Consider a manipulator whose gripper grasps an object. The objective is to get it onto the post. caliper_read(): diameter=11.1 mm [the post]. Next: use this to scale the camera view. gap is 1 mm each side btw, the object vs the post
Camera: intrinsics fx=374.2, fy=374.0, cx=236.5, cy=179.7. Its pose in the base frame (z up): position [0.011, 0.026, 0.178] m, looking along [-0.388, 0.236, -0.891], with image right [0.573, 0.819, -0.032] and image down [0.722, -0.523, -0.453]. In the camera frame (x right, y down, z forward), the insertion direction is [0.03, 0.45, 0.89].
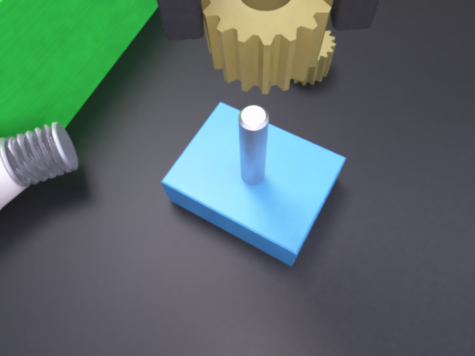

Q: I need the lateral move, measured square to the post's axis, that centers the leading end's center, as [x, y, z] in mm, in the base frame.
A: [-3.3, -1.0, 0.0]
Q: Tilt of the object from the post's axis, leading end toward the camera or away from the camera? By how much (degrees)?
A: 10.1 degrees away
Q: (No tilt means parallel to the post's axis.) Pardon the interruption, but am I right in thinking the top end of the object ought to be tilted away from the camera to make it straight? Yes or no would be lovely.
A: Yes
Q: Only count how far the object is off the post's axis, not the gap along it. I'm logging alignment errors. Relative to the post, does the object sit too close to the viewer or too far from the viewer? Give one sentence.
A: It sits too close to the viewer.
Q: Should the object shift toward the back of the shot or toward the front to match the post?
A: Toward the back
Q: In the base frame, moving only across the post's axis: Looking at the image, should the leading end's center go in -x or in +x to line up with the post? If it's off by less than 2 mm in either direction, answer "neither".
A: -x
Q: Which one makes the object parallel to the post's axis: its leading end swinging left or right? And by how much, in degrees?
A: 0.7 degrees left
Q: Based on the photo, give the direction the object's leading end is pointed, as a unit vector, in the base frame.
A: [-0.13, 0.12, -0.98]
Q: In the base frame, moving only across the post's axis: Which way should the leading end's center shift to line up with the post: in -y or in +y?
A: -y
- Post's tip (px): [253, 115]
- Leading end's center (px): [264, 44]
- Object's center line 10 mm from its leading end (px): [265, 18]
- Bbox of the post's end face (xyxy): [241, 105, 265, 125]
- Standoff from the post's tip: 34.7 mm
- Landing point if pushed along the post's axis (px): [261, 120]
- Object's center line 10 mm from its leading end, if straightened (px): [265, 13]
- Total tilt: 10.1 degrees
